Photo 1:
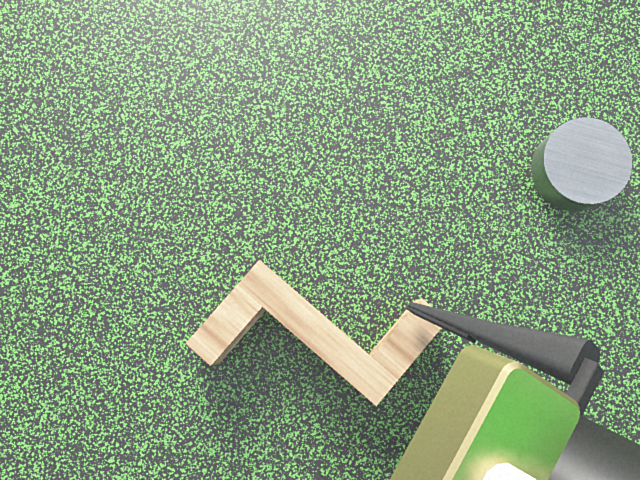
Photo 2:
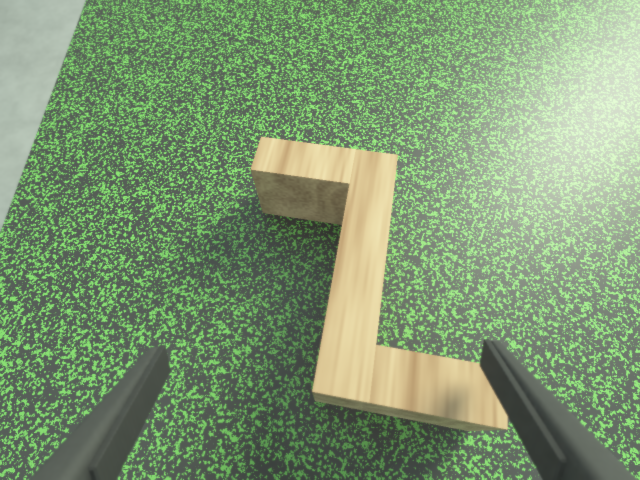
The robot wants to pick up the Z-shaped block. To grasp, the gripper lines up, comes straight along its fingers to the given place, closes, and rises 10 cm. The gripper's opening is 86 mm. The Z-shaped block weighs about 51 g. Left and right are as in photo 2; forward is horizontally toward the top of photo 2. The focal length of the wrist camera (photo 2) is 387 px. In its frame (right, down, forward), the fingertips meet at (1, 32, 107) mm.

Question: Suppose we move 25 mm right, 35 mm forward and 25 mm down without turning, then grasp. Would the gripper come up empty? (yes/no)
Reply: no
